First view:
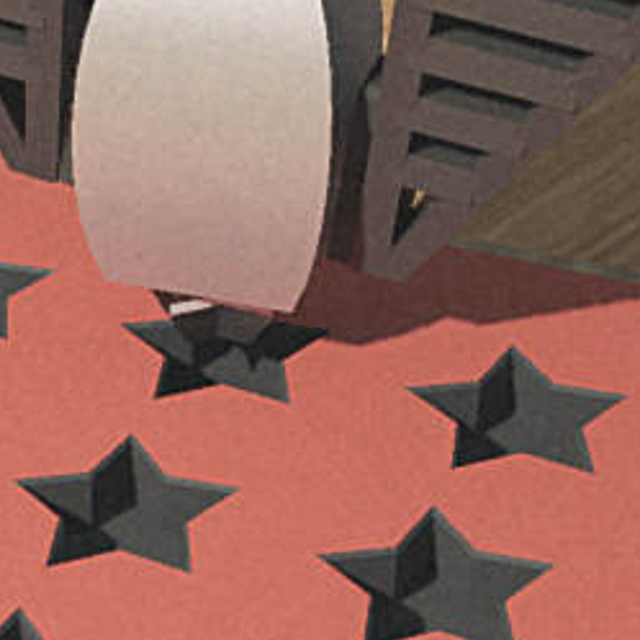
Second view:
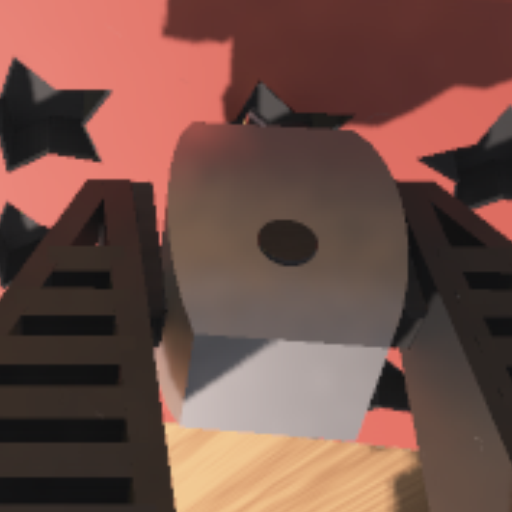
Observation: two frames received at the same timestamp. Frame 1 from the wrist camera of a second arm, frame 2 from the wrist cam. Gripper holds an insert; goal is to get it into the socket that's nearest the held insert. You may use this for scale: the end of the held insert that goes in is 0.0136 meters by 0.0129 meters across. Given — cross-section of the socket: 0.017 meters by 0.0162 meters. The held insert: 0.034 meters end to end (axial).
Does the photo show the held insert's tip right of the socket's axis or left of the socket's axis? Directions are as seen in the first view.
left

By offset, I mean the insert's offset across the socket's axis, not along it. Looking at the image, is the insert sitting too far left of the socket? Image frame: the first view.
Yes

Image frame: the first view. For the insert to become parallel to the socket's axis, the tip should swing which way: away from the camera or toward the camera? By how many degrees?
away, 5°

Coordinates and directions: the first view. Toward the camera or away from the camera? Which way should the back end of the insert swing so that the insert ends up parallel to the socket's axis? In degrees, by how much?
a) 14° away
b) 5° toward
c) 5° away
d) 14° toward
b

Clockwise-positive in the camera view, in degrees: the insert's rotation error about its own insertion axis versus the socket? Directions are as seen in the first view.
-4°

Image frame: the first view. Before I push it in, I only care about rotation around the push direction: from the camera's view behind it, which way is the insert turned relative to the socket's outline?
Counterclockwise

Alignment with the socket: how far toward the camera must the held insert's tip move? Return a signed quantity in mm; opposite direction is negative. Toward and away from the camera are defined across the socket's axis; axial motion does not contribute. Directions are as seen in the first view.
+2.1

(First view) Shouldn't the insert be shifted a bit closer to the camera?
Yes
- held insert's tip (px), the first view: [216, 322]
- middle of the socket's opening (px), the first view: [224, 347]
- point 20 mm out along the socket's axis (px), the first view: [232, 140]
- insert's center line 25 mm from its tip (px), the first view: [233, 43]
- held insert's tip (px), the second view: [260, 138]
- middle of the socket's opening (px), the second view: [269, 144]
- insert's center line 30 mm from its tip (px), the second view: [276, 357]
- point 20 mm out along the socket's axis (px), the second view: [278, 290]
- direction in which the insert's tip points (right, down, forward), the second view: [0.11, -0.70, 0.70]
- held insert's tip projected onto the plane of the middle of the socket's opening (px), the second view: [259, 131]
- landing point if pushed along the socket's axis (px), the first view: [216, 332]
